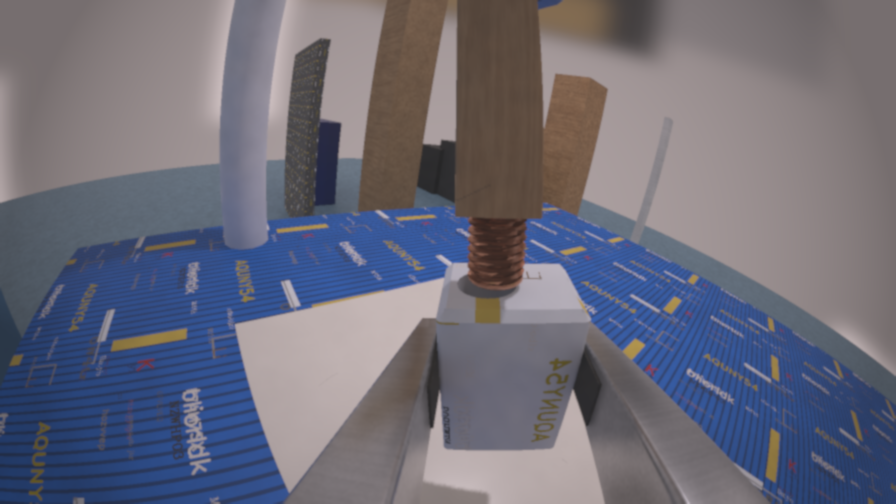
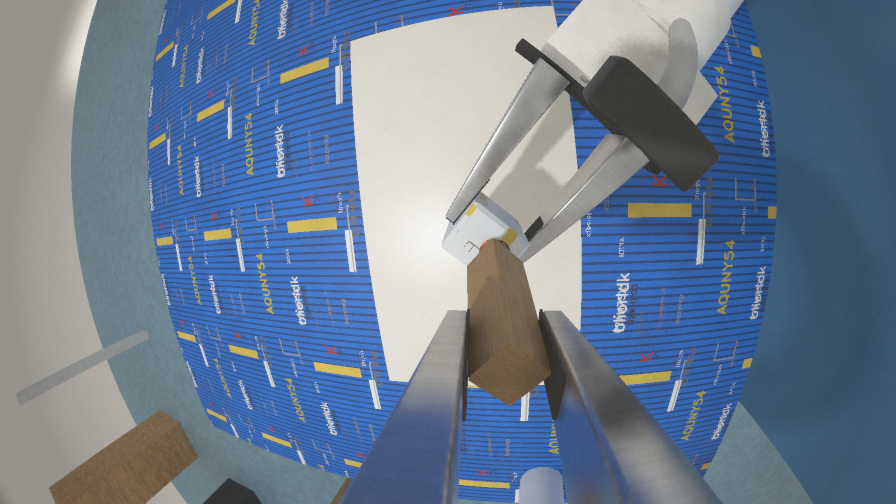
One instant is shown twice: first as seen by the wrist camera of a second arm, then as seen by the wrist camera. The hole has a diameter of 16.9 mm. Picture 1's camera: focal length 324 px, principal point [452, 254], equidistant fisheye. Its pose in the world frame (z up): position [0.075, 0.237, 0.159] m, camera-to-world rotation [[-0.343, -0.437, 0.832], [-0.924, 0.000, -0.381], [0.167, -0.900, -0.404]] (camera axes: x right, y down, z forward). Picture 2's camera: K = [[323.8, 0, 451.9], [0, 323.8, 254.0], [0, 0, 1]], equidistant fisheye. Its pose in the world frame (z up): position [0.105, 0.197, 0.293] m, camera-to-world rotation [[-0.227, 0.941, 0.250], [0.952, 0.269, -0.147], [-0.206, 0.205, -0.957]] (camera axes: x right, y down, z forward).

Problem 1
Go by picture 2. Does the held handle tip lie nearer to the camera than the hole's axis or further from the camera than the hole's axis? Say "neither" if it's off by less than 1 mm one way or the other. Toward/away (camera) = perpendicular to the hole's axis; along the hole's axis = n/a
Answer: Nearer
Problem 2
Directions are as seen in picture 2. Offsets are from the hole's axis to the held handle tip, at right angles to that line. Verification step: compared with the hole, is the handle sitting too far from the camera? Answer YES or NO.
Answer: NO
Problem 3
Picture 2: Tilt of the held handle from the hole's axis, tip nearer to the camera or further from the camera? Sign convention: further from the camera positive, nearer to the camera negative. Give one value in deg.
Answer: 0
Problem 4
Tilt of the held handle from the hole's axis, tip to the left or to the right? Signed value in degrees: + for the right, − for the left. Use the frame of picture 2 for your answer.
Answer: 0
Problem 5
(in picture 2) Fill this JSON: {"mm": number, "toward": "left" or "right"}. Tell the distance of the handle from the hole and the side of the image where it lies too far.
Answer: {"mm": 1.4, "toward": "left"}
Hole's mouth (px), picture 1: [486, 283]
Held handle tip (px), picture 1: [495, 277]
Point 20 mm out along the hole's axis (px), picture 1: [488, 215]
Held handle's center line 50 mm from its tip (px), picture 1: [498, 90]
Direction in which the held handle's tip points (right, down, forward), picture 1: [0.02, 0.92, 0.38]
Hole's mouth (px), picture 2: [495, 253]
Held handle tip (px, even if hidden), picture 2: [493, 252]
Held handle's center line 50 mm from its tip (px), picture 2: [498, 292]
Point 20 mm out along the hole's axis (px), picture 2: [498, 267]
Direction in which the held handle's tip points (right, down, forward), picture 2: [0.07, -0.33, 0.94]
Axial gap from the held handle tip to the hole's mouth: 2.0 mm
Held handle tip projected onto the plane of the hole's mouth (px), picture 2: [492, 250]
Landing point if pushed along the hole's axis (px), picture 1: [495, 284]
